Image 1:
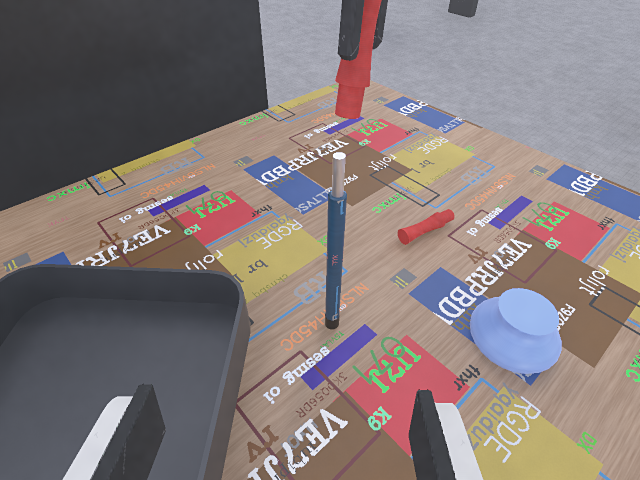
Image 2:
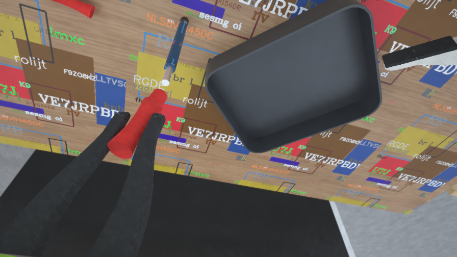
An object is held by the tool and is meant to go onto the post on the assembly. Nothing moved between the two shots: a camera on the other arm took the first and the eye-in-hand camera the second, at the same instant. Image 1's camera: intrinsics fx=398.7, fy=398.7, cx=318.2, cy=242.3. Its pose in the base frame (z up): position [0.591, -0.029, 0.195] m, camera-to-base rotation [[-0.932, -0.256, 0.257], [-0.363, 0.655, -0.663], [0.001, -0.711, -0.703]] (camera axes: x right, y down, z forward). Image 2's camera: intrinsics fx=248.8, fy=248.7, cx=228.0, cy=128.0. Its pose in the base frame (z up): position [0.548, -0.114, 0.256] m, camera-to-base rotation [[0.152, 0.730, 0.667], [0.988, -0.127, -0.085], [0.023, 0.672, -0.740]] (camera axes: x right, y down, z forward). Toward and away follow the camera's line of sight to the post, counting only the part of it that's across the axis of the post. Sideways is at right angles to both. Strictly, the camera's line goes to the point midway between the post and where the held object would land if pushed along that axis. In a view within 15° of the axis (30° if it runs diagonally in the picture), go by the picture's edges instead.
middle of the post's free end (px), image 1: [339, 155]
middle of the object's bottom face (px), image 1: [347, 115]
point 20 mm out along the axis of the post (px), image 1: [341, 111]
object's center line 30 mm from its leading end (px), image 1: [361, 29]
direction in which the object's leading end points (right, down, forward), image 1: [-0.12, 0.83, 0.55]
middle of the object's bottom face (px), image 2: [160, 94]
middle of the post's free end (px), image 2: [165, 82]
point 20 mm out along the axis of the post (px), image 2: [160, 99]
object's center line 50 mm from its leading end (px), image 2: [120, 149]
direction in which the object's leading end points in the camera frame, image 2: [0.21, -0.65, 0.73]
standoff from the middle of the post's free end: 19.5 mm
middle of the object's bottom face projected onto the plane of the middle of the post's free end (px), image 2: [165, 79]
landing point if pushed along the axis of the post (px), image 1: [344, 158]
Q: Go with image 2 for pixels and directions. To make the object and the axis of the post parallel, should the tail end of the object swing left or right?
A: right
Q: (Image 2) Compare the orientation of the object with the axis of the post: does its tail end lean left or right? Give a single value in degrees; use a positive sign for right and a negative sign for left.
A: -12
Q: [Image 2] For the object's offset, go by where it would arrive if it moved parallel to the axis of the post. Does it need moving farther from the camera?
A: Yes.
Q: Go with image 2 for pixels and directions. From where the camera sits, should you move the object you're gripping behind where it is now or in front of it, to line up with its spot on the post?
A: Behind
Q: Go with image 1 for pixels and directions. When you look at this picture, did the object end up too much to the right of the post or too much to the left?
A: right
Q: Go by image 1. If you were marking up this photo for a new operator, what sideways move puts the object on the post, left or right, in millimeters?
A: Left, 2.5 mm
